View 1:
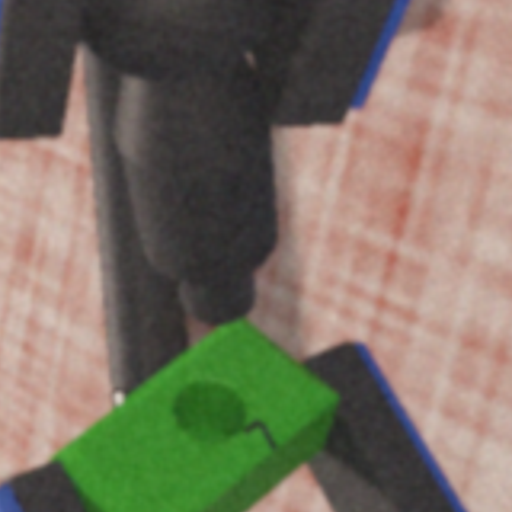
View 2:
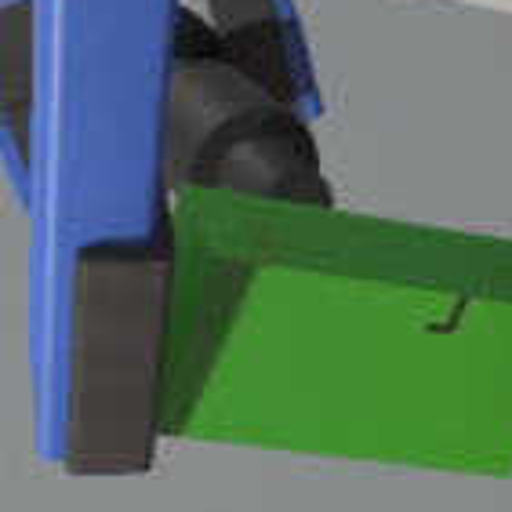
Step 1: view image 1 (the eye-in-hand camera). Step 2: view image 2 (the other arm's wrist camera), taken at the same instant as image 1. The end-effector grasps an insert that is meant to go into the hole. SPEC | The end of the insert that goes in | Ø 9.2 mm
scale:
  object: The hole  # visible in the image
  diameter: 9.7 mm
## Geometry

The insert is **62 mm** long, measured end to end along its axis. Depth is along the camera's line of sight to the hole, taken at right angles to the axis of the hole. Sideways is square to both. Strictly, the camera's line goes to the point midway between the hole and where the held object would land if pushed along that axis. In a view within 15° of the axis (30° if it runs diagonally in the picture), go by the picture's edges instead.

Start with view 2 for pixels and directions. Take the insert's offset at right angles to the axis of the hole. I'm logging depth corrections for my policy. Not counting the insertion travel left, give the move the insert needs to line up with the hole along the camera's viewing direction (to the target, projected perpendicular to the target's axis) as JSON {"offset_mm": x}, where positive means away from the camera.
{"offset_mm": -2.9}
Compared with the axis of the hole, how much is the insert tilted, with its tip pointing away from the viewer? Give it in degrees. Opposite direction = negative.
-3
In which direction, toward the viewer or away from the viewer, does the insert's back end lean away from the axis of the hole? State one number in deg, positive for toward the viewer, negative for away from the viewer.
-3
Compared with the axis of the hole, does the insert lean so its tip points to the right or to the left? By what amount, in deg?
10 degrees right
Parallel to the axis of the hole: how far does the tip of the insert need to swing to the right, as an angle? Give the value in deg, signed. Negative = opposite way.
-10
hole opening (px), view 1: [209, 409]
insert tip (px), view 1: [219, 298]
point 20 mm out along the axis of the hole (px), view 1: [222, 323]
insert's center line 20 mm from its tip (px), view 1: [203, 189]
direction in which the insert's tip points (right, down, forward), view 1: [0.24, 0.71, 0.66]
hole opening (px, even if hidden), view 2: [344, 286]
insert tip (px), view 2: [296, 209]
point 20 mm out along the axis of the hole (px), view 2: [292, 193]
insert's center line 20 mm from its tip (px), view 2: [231, 154]
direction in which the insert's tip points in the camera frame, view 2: [0.28, 0.46, -0.84]
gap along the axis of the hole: 21.3 mm
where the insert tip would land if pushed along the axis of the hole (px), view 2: [351, 309]
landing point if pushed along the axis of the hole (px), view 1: [205, 390]
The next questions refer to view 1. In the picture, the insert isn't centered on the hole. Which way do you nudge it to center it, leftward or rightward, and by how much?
Rightward, 0.9 mm
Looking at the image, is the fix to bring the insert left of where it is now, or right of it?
The fix is to bring it right.
